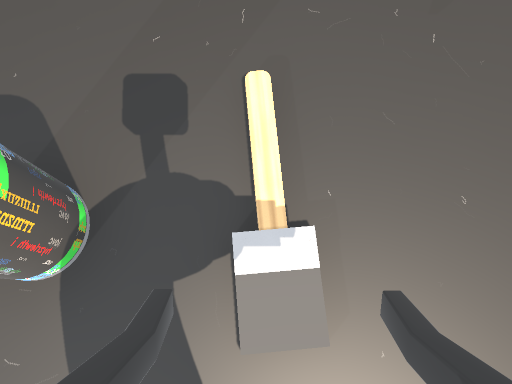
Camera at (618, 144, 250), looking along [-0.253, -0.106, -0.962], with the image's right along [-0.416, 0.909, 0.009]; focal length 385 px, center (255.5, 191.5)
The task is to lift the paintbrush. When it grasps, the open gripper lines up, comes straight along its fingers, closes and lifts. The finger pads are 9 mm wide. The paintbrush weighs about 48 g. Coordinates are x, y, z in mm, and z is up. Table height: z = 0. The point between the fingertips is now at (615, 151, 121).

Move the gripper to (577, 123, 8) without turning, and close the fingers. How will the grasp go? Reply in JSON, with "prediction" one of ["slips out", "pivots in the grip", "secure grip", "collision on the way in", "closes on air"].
{"prediction": "collision on the way in"}

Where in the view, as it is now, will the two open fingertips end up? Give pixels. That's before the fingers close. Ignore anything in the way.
(196, 225) and (302, 226)
